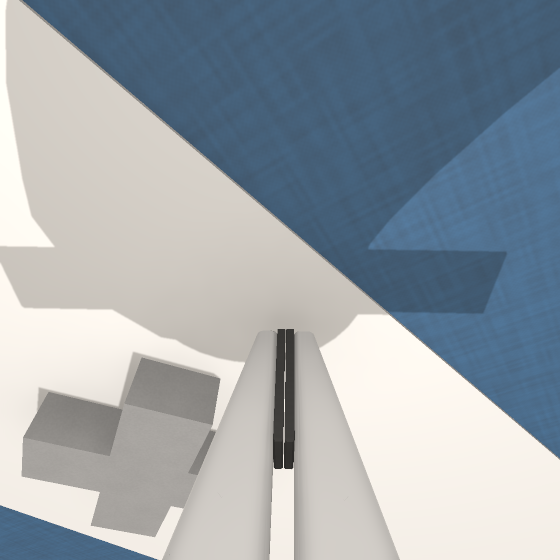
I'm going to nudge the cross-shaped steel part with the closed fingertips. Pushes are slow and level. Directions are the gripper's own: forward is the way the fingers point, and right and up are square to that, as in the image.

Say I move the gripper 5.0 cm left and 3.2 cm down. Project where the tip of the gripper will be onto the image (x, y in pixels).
(140, 405)

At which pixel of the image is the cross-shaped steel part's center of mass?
(149, 459)

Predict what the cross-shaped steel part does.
It slides, and turns counterclockwise by about 20° (seen from above).

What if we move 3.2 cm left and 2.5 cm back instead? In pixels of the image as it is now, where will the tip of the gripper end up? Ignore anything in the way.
(160, 412)

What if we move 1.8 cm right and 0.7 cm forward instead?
(343, 328)
